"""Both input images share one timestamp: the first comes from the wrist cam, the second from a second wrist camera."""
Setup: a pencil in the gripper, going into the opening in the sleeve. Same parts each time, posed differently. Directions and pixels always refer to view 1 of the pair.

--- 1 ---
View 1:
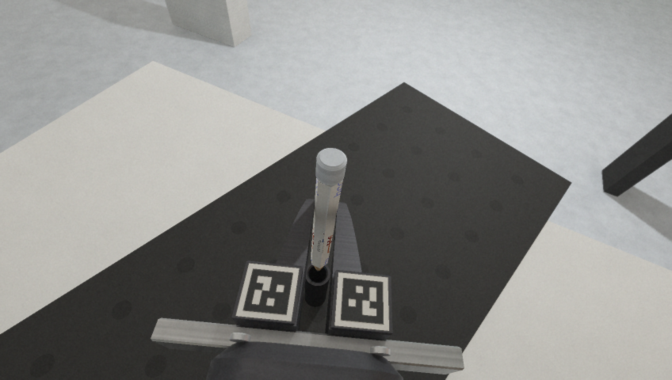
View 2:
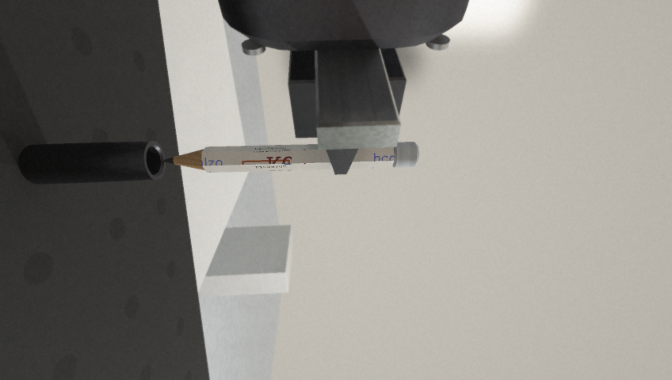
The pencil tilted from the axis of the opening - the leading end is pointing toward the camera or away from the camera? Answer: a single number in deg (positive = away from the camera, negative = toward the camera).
0
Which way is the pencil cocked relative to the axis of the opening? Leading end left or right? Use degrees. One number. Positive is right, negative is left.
0
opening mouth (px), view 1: [317, 273]
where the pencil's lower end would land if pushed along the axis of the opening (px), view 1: [317, 272]
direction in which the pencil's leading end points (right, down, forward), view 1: [-0.09, 0.59, 0.80]

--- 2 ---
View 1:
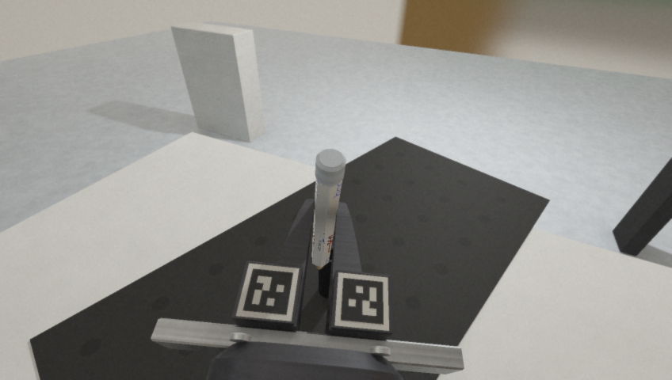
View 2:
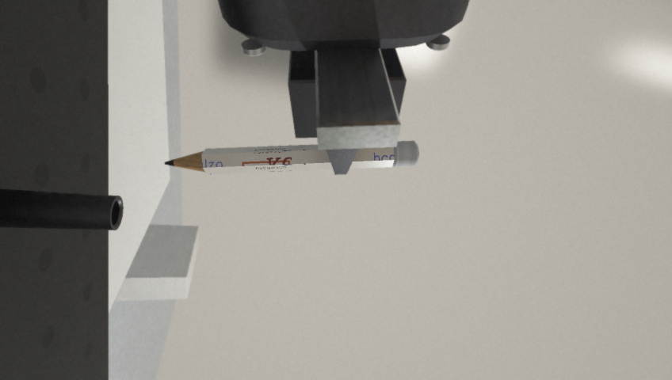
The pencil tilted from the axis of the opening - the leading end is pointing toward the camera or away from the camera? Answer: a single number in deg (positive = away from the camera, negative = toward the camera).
+17
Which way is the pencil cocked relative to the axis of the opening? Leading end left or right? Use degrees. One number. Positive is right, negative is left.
-3
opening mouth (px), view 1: [328, 253]
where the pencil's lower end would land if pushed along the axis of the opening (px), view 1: [319, 291]
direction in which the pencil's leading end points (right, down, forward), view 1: [-0.09, 0.58, 0.81]

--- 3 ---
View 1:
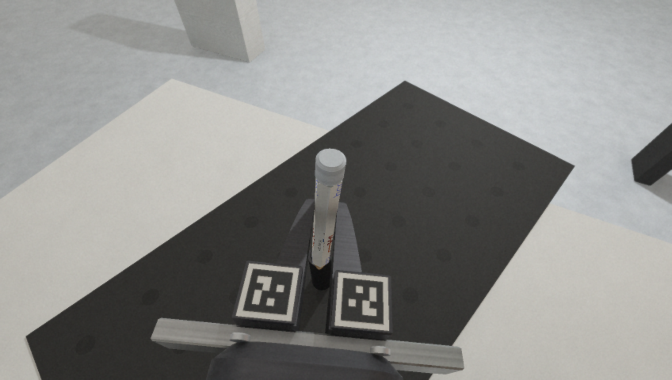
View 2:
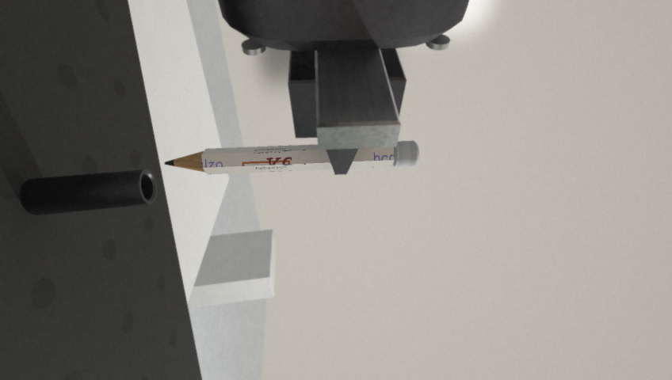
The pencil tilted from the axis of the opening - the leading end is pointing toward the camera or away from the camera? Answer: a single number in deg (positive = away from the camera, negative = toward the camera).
+2
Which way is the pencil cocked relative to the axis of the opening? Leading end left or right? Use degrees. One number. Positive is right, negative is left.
-5
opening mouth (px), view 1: [319, 255]
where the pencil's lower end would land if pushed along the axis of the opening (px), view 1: [319, 277]
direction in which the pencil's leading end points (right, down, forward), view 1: [-0.09, 0.58, 0.81]

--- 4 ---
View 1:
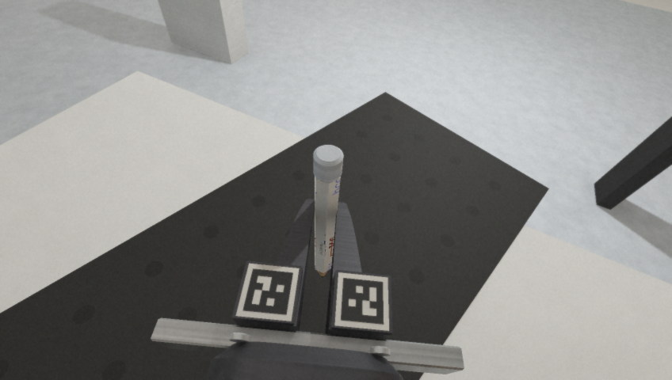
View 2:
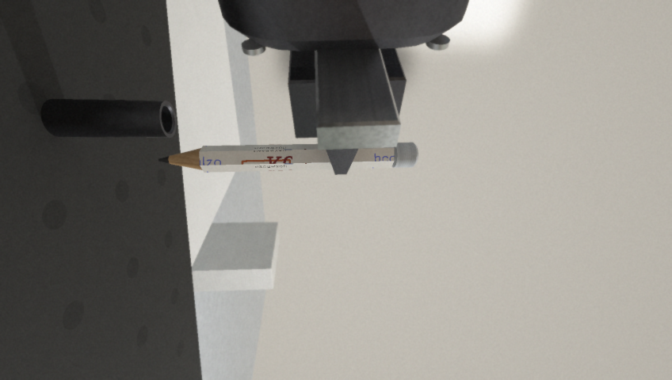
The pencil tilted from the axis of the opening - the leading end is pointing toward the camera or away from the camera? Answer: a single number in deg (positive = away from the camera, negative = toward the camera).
-1
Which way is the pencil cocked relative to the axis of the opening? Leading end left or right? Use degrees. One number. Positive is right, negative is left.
+2
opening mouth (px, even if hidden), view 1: [281, 274]
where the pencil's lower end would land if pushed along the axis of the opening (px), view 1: [321, 278]
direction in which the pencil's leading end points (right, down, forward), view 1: [-0.06, 0.63, 0.77]
